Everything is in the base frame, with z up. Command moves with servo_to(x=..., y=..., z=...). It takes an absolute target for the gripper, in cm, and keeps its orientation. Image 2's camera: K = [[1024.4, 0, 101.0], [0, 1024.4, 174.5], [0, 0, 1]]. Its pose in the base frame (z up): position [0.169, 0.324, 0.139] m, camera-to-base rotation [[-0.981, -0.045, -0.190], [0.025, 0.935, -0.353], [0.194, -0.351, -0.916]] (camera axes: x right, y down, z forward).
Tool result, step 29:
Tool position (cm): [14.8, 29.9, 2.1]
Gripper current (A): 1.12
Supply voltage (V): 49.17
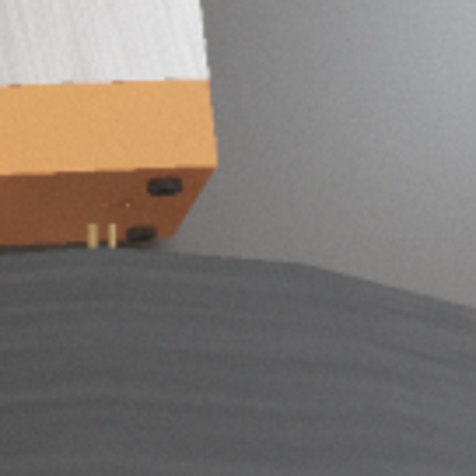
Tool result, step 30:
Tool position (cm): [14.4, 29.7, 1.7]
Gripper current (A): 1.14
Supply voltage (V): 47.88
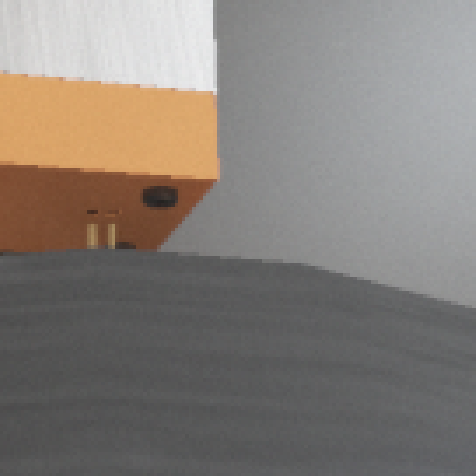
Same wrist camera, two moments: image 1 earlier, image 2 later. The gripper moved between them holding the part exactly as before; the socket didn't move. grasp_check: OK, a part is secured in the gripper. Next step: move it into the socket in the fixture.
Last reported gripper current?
1.14 A

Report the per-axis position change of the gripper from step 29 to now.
[-0.4, -0.2, -0.4]

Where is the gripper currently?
[14.4, 29.7, 1.7]
